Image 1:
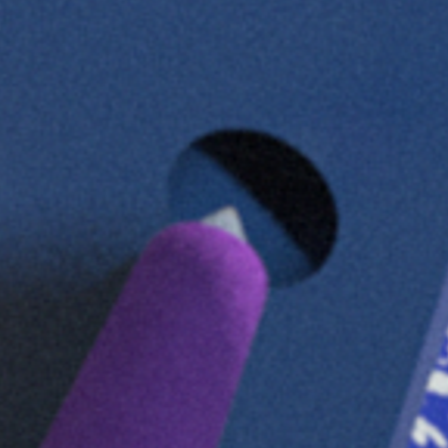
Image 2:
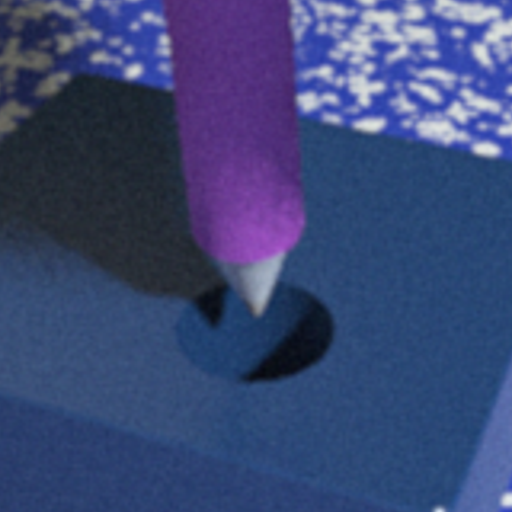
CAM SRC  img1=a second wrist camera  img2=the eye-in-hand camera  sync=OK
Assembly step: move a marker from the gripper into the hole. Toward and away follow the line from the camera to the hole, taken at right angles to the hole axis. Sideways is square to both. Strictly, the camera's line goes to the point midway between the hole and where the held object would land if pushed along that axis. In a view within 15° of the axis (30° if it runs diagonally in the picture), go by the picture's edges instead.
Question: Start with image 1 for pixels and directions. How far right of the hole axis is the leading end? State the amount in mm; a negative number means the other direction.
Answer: -1.2
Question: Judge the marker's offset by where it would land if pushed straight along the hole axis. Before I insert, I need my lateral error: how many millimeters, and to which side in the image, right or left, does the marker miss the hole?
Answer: 1.2 mm, left
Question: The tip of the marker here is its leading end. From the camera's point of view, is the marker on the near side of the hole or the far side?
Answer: The far side.
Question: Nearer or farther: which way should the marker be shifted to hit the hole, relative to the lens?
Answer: Nearer
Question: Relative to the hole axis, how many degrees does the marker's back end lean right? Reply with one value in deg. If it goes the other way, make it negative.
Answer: 9
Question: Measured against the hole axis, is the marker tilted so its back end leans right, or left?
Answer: Right
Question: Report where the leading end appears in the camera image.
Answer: (229, 213)
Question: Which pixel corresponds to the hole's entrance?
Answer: (249, 209)
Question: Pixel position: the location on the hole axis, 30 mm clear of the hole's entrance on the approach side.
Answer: (124, 353)
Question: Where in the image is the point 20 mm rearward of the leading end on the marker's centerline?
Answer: (187, 313)
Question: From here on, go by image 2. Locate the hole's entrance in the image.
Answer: (255, 328)
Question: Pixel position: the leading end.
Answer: (256, 311)
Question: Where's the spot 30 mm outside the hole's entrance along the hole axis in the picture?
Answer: (251, 91)
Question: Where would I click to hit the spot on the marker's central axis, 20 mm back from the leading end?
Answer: (244, 179)
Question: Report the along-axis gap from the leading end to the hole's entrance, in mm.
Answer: 1.1
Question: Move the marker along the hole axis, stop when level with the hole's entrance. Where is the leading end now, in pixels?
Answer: (256, 319)
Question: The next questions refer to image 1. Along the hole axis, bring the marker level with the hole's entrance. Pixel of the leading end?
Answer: (233, 208)
